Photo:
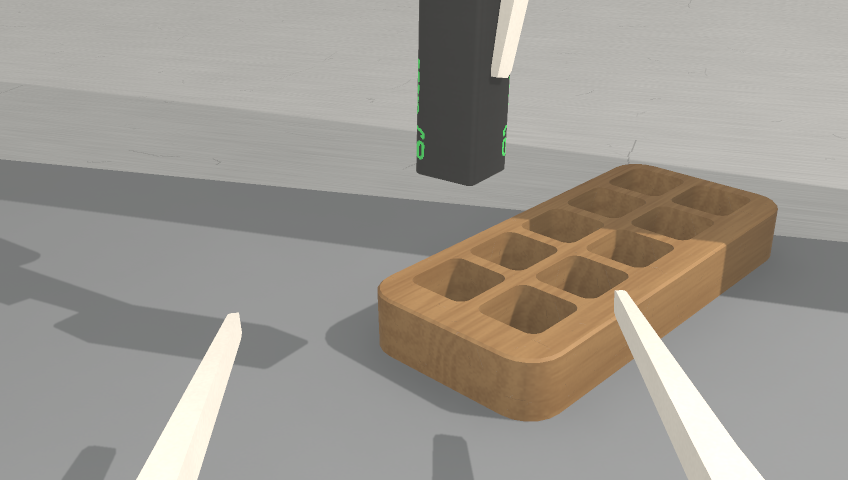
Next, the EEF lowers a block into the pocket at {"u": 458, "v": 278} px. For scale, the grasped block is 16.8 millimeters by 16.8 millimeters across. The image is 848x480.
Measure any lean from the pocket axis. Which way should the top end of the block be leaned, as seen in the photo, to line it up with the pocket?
Left

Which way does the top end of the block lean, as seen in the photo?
Right

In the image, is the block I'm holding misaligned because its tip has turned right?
No

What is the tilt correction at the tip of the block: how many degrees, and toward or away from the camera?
2° away from the camera

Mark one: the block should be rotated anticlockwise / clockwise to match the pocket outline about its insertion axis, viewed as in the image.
clockwise

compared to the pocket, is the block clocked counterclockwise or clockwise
counterclockwise

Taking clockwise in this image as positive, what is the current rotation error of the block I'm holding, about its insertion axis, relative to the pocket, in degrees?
-10°

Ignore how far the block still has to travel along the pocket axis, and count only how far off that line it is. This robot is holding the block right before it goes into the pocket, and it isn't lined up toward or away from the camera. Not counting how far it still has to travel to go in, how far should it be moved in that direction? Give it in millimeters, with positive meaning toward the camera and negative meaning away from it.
-19 mm

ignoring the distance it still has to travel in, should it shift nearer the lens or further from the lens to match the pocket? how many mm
further from the lens, 19 mm
